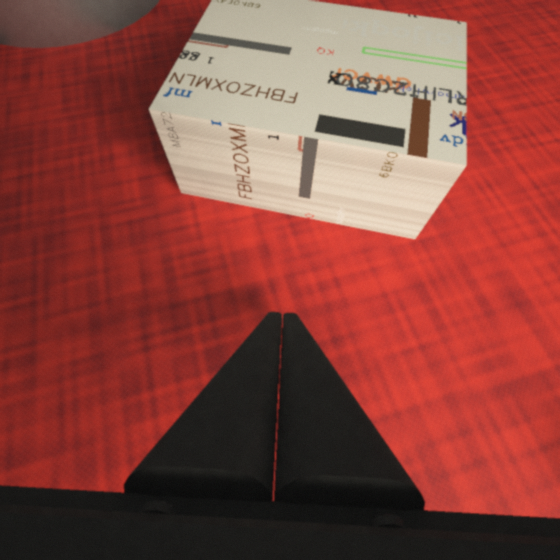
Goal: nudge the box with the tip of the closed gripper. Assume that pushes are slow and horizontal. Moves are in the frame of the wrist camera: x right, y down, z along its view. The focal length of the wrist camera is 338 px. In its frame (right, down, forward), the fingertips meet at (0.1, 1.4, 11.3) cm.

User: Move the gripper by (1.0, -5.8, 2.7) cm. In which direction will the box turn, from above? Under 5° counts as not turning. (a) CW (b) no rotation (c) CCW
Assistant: b

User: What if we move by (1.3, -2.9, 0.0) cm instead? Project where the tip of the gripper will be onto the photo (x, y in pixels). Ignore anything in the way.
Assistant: (321, 233)
